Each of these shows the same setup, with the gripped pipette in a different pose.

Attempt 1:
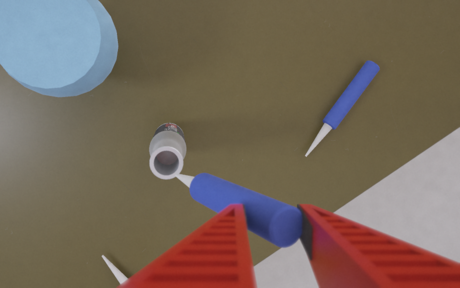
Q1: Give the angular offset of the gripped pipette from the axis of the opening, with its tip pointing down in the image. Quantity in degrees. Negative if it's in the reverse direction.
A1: 1
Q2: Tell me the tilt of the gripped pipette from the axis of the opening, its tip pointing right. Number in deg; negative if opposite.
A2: -20
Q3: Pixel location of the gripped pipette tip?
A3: [176, 175]
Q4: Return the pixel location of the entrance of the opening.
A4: [166, 163]
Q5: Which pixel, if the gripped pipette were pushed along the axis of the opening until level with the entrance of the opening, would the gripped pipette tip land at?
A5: [176, 171]
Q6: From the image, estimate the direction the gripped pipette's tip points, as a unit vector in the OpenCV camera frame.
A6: [-0.47, -0.10, 0.88]

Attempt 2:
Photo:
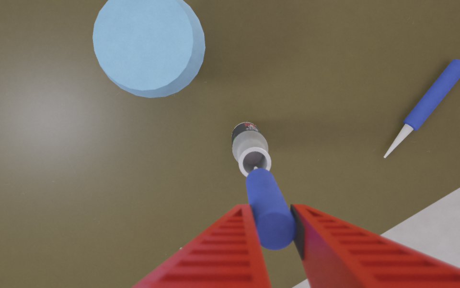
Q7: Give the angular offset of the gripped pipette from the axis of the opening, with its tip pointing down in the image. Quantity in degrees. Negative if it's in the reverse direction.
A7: 0
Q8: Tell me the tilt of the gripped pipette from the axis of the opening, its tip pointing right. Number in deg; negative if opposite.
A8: 0
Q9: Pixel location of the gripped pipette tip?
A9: [255, 167]
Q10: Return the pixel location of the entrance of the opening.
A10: [255, 163]
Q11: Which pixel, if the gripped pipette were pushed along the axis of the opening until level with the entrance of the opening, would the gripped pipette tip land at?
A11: [255, 166]
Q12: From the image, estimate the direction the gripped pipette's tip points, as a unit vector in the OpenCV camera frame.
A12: [0.00, -0.14, 0.99]

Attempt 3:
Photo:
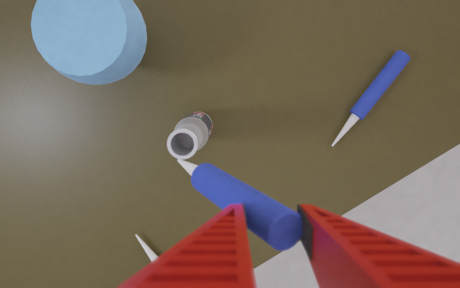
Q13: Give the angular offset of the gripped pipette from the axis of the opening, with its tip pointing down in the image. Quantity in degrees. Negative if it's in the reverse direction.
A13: -4
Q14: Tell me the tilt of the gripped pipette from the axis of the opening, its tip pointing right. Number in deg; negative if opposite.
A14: -27
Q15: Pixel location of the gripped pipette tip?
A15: [178, 160]
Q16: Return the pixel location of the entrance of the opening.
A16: [182, 144]
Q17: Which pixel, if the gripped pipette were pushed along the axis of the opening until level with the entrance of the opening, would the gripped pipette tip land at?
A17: [184, 152]
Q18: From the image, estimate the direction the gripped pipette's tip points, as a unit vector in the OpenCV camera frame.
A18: [-0.45, -0.19, 0.87]

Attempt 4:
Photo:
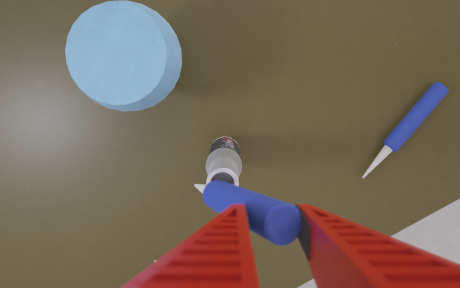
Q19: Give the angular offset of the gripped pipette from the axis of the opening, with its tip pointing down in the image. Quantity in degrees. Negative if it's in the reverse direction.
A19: 5
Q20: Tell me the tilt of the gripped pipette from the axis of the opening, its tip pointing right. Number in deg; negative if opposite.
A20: -21
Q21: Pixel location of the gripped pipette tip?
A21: [195, 185]
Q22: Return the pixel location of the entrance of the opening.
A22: [222, 184]
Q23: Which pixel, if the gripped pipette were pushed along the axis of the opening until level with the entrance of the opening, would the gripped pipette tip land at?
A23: [196, 182]
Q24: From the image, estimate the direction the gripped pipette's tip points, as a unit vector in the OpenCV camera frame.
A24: [-0.36, -0.03, 0.93]

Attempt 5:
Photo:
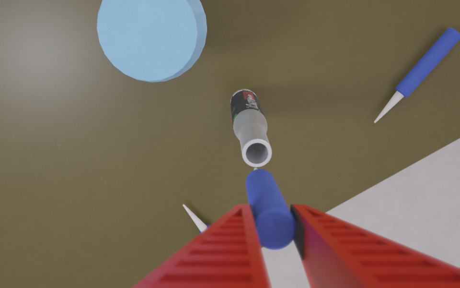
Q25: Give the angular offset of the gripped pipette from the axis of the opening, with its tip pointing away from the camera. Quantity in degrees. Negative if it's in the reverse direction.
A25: 12
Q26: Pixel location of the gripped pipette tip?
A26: [255, 169]
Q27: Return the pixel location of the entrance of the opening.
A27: [257, 153]
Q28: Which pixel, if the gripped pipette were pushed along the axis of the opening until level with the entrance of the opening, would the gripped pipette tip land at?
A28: [251, 152]
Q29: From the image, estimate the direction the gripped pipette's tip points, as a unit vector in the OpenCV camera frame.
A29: [0.00, -0.13, 0.99]

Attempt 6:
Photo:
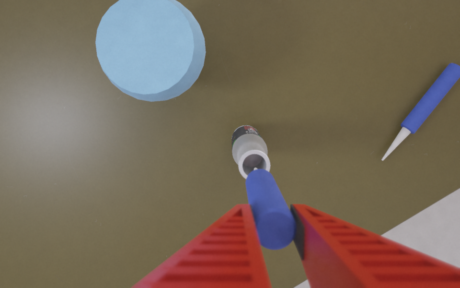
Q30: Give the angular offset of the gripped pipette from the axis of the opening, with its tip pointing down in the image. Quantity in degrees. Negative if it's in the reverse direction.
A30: 0
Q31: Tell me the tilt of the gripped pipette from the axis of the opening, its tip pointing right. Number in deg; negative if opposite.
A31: 0
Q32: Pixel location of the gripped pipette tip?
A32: [255, 169]
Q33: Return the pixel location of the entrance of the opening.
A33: [254, 165]
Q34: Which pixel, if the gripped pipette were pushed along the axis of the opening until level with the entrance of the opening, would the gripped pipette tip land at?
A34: [254, 165]
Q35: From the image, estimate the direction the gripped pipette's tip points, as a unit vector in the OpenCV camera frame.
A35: [0.00, -0.13, 0.99]

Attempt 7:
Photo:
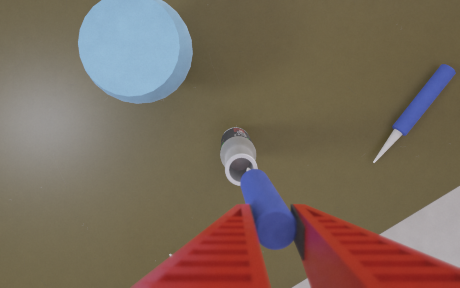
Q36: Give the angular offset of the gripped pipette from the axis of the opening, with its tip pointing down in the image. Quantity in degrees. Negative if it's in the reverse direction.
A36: 0
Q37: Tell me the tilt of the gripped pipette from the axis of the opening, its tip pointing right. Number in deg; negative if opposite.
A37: -2
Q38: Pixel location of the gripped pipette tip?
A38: [248, 169]
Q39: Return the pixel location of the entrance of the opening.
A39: [241, 169]
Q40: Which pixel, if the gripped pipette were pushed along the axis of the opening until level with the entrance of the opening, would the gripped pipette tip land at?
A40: [247, 167]
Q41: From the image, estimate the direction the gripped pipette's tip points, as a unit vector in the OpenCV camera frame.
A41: [-0.04, -0.13, 0.99]

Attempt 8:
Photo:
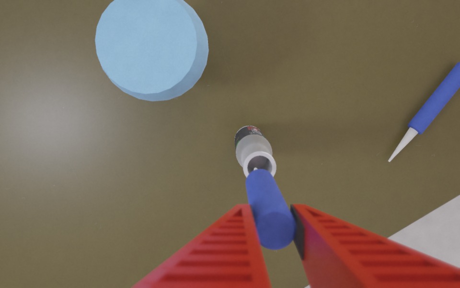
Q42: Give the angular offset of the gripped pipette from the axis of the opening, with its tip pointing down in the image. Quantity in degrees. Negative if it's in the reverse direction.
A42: 0
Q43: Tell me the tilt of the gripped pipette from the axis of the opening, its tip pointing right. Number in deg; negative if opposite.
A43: 0
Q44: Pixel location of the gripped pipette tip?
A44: [255, 169]
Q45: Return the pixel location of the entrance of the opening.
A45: [259, 167]
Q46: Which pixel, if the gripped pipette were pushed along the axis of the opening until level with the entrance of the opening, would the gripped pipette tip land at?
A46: [255, 168]
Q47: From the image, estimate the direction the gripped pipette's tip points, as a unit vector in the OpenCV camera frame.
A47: [0.00, -0.13, 0.99]
